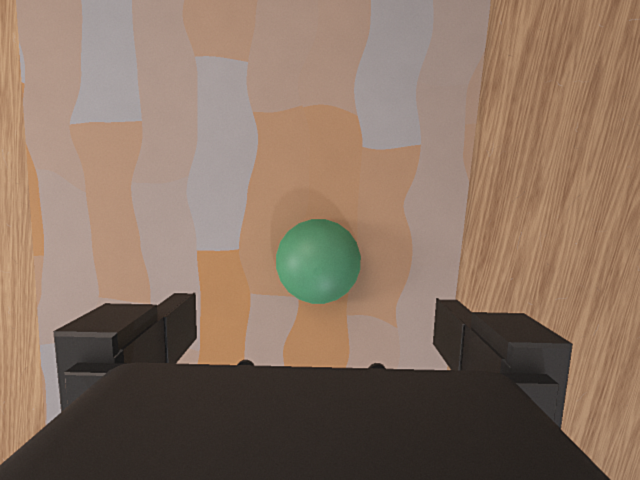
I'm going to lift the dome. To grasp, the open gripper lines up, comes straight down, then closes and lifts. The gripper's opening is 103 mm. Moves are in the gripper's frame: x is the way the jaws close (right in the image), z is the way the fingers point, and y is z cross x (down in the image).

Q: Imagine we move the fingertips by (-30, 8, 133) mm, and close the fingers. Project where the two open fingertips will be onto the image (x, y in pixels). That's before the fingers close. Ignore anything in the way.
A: (217, 264) and (344, 267)

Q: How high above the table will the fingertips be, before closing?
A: 19 mm

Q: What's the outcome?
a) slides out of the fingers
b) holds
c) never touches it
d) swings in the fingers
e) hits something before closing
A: e
